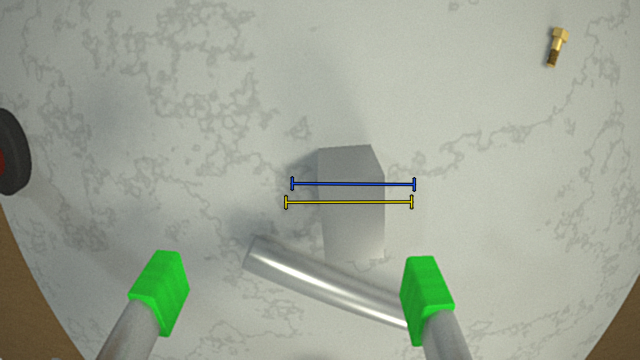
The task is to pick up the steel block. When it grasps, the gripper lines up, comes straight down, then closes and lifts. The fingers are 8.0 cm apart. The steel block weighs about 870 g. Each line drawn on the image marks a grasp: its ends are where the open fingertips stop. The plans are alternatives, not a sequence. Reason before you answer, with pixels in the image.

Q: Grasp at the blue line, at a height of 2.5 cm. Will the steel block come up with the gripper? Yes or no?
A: Open fingertips: [292, 183] and [414, 184]
Way in: clear.
The fingers overlap it by 3.1 cm from their tips.
Width at the pads: 3.6 cm
Once gripped, the pads press on it head-on.
Weight: about 870 g
Center of mass: [349, 200], 1.0 cm horizontally from the middle of where it's gripped
The pads can hold that.
Answer: Yes

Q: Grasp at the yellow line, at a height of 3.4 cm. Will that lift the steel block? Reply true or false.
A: Open fingertips: [285, 202] and [411, 201]
Way in: clear.
The fingers overlap it by 2.1 cm from their tips.
Width at the pads: 3.7 cm
Once gripped, the pads press on it about 5° from head-on.
Weight: about 870 g
Center of mass: [349, 200], 0.2 cm horizontally from the middle of where it's gripped
The pads can hold that.
Answer: true
